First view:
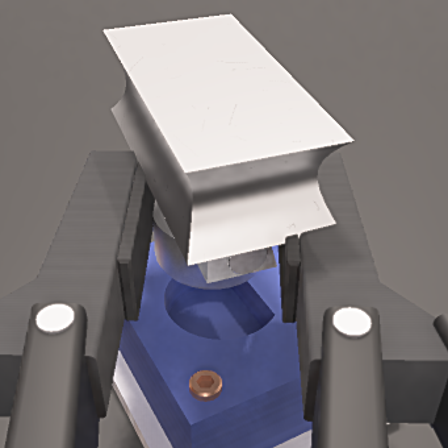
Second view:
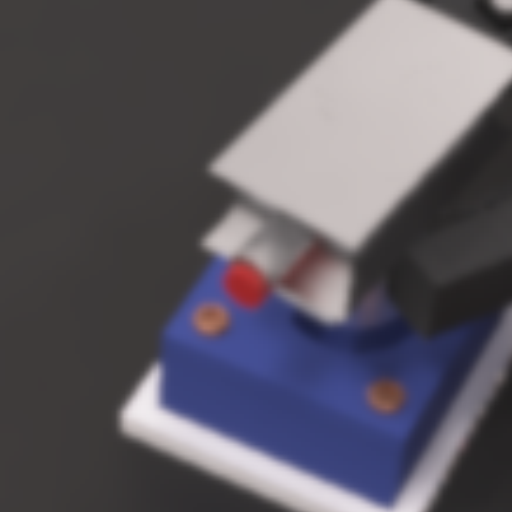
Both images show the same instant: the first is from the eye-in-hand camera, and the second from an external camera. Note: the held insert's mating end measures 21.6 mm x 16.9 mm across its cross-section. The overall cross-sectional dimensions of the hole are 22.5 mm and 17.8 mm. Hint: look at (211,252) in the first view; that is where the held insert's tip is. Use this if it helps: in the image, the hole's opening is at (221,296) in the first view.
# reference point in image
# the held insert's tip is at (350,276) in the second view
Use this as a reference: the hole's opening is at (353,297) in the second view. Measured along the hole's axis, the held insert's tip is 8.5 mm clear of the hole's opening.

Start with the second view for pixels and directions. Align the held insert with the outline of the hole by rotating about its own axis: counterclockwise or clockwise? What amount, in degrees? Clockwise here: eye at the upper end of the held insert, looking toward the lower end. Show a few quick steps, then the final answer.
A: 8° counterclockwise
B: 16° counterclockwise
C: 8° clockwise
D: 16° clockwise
Across its lower end, its midline runs from (305,252) to (394,301)
Matched to the hole, that would run from (302,256) to (398,296)
So it's rolled about 8° clockwise
So: A
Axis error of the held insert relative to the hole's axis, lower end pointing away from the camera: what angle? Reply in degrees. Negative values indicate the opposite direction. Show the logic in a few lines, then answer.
Lower end at (350,276)
30 mm back along its center line: (369,139)
If it were straight, that would be at (371,140)
The difference has a component of 0.6 px farther from the camera
At about 4.87 px/mm, that's 0.6 / 4.87 = 0.1 mm
Its upper end leans asin(0.1 / 30) = 0° that way
So: 0
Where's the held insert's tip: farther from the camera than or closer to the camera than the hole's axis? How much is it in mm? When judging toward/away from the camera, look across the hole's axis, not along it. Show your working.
The second view: lower end at (350,276), hole at (353,297)
The first view: lower end at (211,252), hole at (221,296)
Let g be the gap along the axis, d the offset away from the second view's camera, and s the offset to the right in the second view
s ≈ -1.0 mm
In the second view it looks 3.0 mm out along the axis: 0.66 g + 0.75 d = 3.0
In the first view it looks 8.3 mm out along the axis: 0.72 g - 0.48 d - 0.5 s = 8.3
Solving: g = 8.5 mm, d = -3.5 mm
So: closer, 3.5 mm
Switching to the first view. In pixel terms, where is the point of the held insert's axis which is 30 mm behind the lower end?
(212,109)
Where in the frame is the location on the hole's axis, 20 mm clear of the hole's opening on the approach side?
(221,214)
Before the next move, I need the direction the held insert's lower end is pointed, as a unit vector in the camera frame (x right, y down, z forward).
[-0.01, 0.77, 0.64]
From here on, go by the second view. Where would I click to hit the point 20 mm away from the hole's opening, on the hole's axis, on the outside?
(367,210)
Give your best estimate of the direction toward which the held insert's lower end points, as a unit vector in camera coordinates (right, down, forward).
[-0.05, 0.75, 0.66]
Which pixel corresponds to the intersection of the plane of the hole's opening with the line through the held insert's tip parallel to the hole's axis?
(344,313)
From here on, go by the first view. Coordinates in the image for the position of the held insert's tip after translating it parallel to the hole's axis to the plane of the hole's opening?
(212,285)
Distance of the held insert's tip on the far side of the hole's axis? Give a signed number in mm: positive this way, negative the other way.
3.2
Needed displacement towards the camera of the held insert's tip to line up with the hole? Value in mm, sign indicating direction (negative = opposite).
3.2
